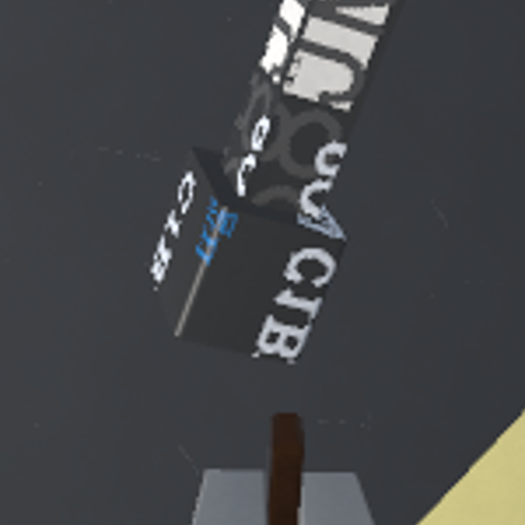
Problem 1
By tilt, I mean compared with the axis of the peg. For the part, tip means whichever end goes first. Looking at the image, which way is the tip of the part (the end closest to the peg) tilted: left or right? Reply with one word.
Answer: left
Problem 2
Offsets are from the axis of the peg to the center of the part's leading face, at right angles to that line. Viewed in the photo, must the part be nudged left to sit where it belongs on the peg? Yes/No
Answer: No
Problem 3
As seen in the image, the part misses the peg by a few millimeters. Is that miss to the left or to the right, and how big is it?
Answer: To the left, 6.4 mm
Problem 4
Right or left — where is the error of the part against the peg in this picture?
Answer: Left
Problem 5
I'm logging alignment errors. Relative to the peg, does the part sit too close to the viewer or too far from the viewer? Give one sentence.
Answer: It sits too close to the viewer.
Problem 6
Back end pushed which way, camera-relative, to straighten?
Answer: Toward the camera.
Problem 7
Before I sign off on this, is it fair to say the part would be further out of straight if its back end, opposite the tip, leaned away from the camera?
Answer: Yes
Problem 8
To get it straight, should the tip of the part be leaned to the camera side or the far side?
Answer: Lean it 12° to the far side.
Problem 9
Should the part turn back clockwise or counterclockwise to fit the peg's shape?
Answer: clockwise
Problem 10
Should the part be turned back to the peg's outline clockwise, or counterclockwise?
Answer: clockwise
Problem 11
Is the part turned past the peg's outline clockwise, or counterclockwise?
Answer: counterclockwise
